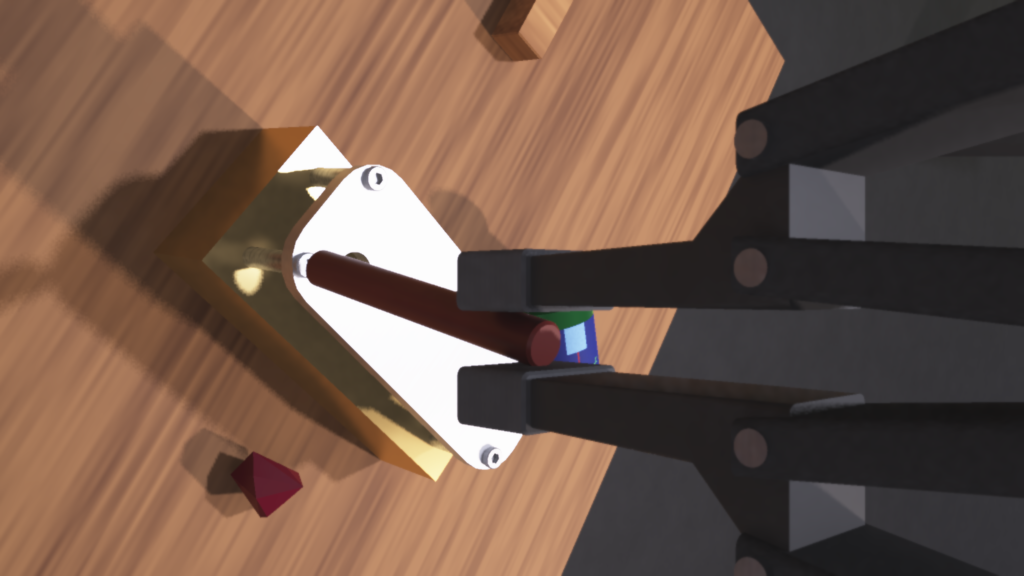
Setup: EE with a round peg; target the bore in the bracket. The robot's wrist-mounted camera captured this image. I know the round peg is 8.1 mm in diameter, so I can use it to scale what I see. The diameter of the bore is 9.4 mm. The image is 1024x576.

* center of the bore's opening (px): [354, 271]
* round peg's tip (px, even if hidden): [320, 267]
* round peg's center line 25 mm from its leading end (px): [392, 292]
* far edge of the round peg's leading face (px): [334, 269]
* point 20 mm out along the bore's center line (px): [408, 279]
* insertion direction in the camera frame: [-0.69, -0.10, 0.72]
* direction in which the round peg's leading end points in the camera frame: [-0.69, -0.21, 0.69]
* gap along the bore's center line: 8.2 mm
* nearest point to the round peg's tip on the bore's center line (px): [375, 275]
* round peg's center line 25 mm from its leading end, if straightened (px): [391, 278]
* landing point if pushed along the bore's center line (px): [299, 264]

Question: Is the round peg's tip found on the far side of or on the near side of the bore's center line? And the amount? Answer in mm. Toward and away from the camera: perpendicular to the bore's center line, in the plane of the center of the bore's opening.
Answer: near side, 14.3 mm

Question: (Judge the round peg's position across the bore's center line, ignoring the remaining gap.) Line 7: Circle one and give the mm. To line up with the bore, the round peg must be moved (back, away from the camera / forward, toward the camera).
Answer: Back, away from the camera, 14.3 mm

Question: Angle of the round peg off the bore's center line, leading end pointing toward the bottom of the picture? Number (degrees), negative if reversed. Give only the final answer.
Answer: -6

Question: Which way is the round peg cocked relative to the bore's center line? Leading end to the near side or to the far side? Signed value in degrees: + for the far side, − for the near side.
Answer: -2

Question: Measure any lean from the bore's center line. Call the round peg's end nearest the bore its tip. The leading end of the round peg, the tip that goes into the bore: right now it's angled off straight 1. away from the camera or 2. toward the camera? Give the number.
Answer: 2
